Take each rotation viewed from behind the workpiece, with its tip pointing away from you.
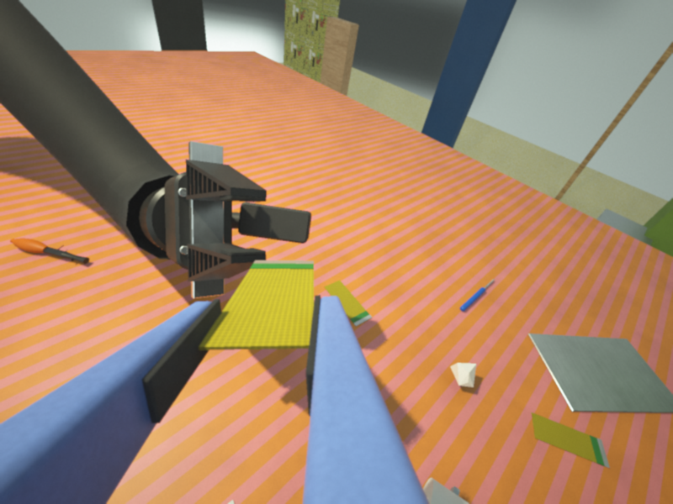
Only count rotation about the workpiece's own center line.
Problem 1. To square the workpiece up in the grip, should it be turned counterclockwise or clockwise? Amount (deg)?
3° counterclockwise

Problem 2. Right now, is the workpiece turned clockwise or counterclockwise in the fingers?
clockwise

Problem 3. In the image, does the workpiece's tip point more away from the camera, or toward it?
away
